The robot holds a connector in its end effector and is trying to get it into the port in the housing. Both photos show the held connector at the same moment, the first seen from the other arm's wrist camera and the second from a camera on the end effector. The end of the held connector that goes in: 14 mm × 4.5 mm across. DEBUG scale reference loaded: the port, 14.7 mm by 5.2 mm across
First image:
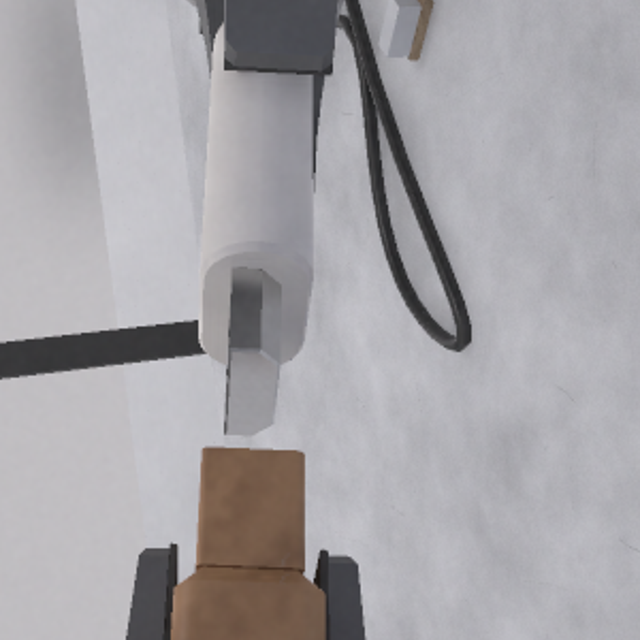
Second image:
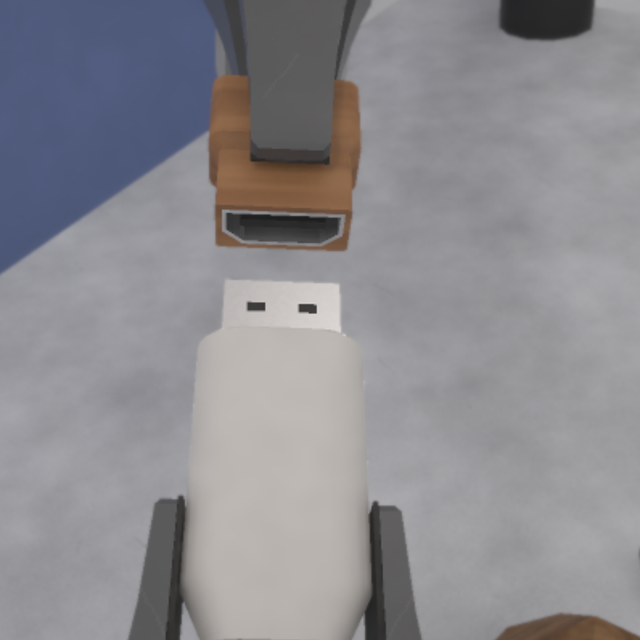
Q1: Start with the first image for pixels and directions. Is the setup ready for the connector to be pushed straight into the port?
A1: Yes. It's lined up and straight, so guide it straight in.
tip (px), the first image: [251, 396]
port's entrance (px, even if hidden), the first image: [248, 501]
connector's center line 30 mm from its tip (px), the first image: [258, 147]
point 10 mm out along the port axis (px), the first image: [251, 400]
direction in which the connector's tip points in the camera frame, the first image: [-0.02, 0.84, -0.55]
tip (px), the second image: [281, 291]
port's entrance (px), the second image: [282, 228]
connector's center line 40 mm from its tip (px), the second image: [275, 601]
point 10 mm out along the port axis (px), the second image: [281, 288]
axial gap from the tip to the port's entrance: 10.4 mm
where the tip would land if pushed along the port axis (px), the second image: [282, 228]
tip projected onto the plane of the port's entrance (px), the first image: [248, 501]
